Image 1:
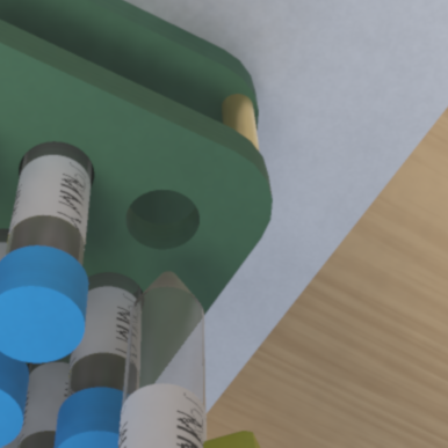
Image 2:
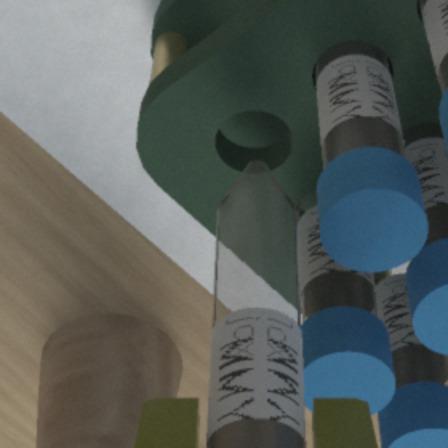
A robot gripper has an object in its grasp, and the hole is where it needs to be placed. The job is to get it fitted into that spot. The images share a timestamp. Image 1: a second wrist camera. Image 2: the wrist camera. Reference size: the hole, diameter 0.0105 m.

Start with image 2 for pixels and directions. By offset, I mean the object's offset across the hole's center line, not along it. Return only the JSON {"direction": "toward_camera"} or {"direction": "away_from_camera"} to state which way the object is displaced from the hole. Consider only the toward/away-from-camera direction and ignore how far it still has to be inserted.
{"direction": "toward_camera"}

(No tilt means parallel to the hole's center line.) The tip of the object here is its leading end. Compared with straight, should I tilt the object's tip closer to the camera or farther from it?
Farther from the camera.

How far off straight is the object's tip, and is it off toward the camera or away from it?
4.8°, toward the camera
